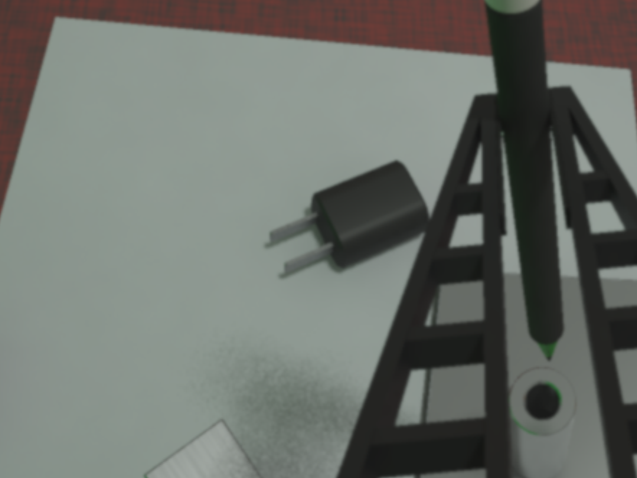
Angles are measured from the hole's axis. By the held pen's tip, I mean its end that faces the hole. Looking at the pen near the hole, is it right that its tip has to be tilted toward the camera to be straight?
No

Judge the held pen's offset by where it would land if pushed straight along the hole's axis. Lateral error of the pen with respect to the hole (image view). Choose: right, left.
Right

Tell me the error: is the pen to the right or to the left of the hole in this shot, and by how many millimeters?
To the right, 0.7 millimeters

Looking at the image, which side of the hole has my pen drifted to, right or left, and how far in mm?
Right, 0.7 mm

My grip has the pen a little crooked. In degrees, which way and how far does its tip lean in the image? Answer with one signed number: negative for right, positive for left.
-5°

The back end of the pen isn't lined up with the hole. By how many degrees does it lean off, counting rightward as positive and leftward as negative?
-5°
